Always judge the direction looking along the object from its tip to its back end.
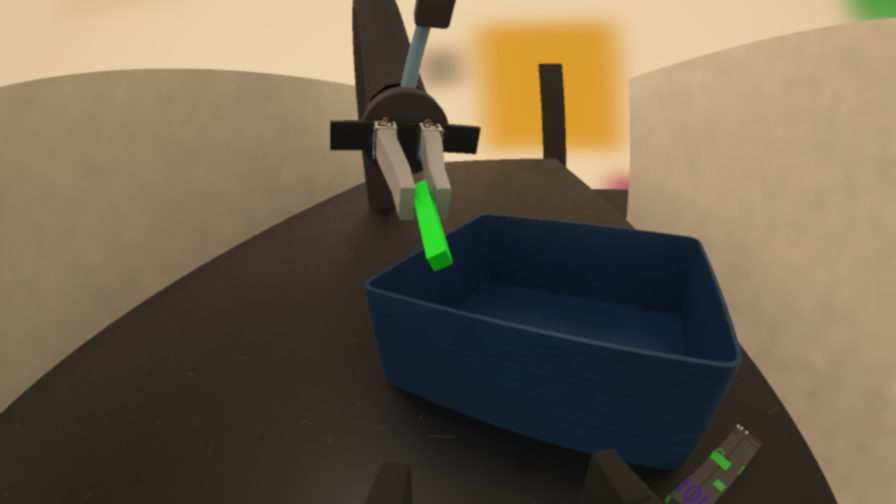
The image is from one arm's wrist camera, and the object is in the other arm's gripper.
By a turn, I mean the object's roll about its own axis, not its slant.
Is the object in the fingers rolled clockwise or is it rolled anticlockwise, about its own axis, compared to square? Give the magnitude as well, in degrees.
28.8° anticlockwise
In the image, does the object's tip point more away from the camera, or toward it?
toward
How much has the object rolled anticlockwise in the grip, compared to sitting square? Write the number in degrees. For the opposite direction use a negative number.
28.8
